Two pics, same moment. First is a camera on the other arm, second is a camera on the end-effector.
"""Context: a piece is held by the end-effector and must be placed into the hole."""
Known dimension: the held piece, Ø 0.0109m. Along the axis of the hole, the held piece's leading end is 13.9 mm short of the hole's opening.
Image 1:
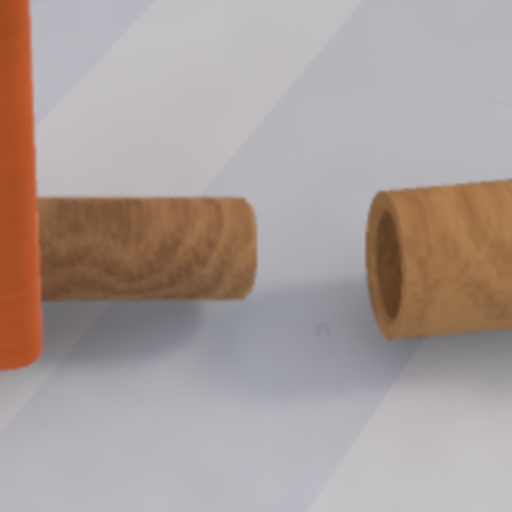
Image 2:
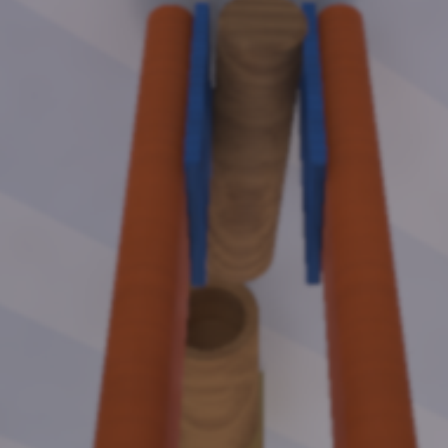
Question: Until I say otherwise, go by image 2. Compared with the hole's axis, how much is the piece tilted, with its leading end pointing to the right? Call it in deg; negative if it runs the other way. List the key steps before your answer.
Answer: Leading end at x=236, y=254
30 mm back along its center line: x=253, y=111
If it were straight, that would be at x=234, y=103
The difference has a component of 18.6 px to the right
At about 7.71 px/mm, that's 18.6 / 7.71 = 2.4 mm
Its tail end leans asin(2.4 / 30) = 5° that way, so its leading end points to the left
=> -5
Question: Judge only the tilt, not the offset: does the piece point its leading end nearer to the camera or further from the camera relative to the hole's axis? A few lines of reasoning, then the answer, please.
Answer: Leading end at x=236, y=254
30 mm back along its center line: x=253, y=111
If it were straight, that would be at x=234, y=103
The difference has a component of 7.5 px nearer to the camera
At about 5.39 px/mm, that's 7.5 / 5.39 = 1.4 mm
Its tail end leans asin(1.4 / 30) = 3° that way, so its leading end points further from the camera
=> further
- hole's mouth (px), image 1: x=385, y=266
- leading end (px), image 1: x=250, y=249
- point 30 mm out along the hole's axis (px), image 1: x=108, y=293
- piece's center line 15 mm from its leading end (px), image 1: x=112, y=249
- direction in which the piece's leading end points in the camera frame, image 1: [1.00, -0.02, 0.09]
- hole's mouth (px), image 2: x=208, y=315
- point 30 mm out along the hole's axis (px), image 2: x=202, y=179
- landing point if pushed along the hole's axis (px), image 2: x=237, y=313
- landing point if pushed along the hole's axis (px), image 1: x=375, y=237
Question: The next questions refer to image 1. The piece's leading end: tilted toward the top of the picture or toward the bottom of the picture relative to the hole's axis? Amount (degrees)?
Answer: 5 degrees down
